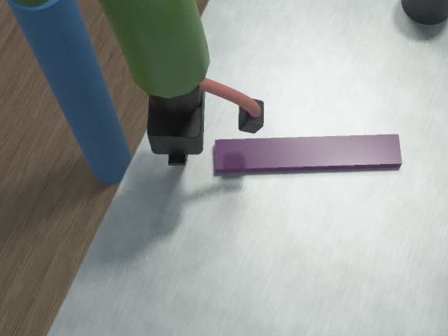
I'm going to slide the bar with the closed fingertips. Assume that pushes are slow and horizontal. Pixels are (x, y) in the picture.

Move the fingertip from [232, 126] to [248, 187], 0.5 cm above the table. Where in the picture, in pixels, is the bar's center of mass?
[307, 153]

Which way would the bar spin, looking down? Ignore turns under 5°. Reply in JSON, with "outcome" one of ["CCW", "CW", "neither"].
{"outcome": "CCW"}
